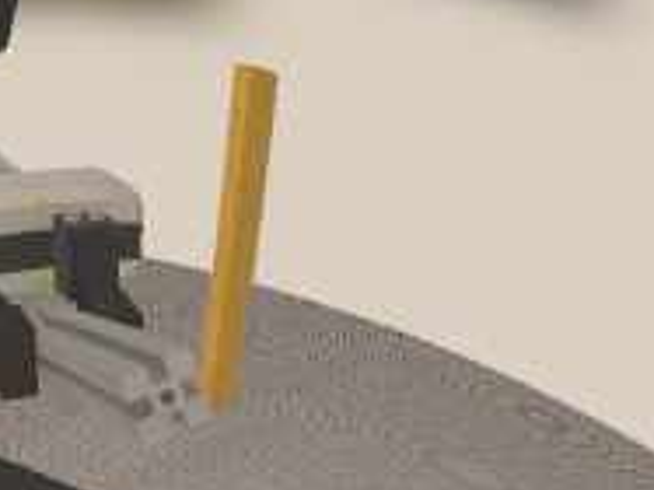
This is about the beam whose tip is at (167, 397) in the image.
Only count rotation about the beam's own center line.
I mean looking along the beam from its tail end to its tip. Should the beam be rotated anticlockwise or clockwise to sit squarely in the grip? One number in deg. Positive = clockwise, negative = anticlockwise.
-16.6
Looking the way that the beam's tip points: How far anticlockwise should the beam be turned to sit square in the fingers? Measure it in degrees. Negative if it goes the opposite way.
16.6
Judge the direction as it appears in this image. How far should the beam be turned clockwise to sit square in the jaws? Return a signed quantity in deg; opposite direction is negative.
16.6
